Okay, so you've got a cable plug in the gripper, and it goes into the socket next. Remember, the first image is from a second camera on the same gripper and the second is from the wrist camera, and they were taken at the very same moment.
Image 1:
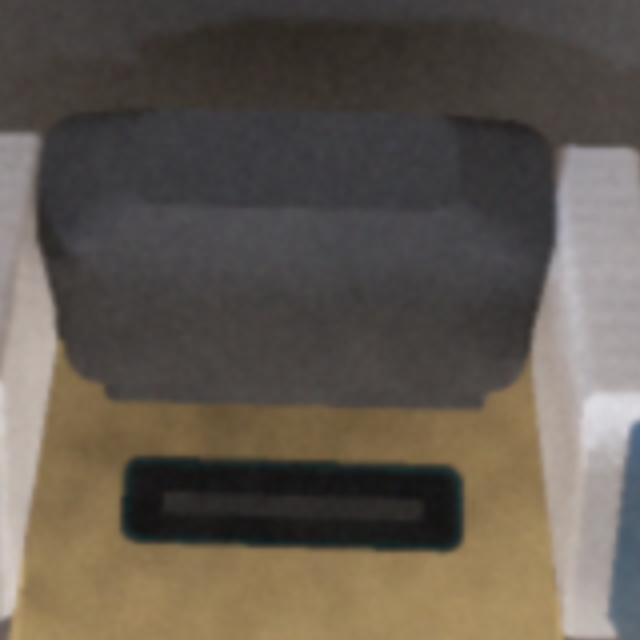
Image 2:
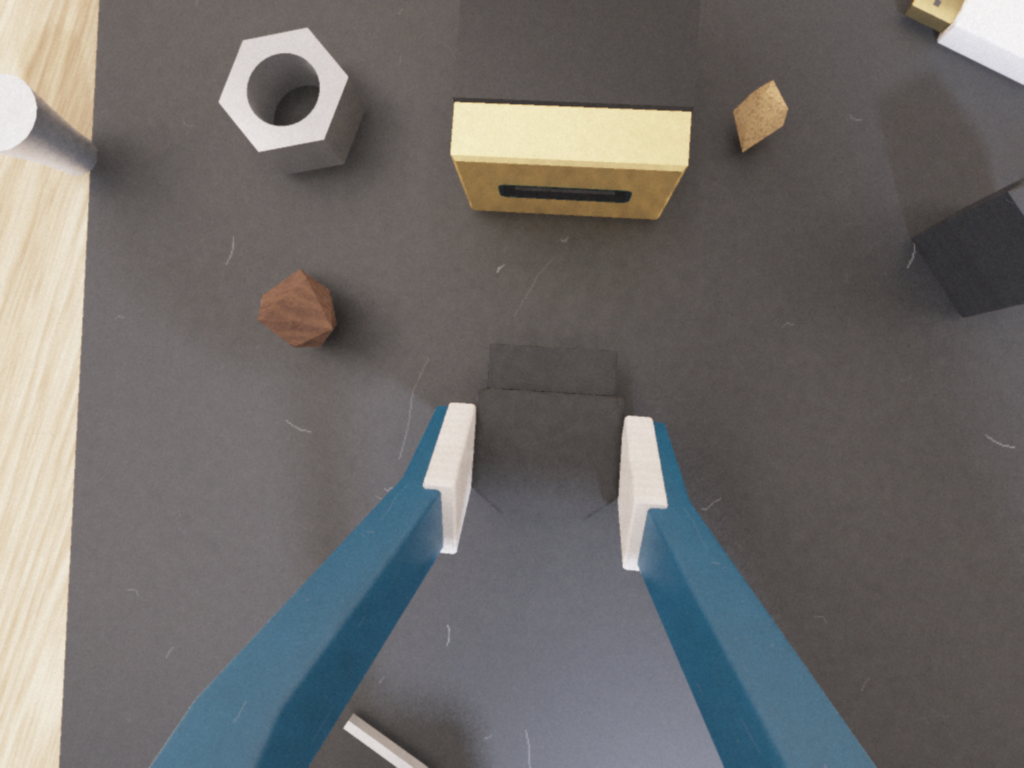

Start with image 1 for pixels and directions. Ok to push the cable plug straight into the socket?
Yes. It's lined up and straight, so guide it straight in.
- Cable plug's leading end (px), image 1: (295, 367)
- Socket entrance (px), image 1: (292, 503)
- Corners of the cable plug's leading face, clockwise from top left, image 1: (107, 323), (485, 332), (486, 412), (103, 402)
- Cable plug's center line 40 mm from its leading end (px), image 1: (295, 176)
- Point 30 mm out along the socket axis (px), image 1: (293, 407)
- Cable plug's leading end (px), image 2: (553, 348)
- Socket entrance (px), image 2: (564, 193)
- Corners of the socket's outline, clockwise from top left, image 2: (501, 185), (629, 191), (625, 201), (503, 195)
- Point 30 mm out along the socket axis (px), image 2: (556, 306)
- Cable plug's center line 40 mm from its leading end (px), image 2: (543, 502)
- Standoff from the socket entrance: 40.9 mm
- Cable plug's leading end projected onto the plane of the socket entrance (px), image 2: (564, 193)
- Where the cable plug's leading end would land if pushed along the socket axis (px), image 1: (292, 503)
